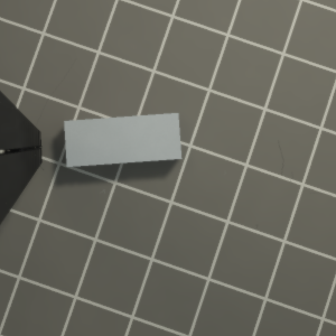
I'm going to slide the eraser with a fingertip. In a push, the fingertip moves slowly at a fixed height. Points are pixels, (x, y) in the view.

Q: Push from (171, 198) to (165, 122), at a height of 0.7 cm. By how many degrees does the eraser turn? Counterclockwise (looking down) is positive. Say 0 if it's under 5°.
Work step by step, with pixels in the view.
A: In the view, it goes mostly up.
The center of mass is at (123, 139).
The push's line passes right of the center of mass.
Pushing up, right of the center of mass, turns it counterclockwise.
Answer: 40
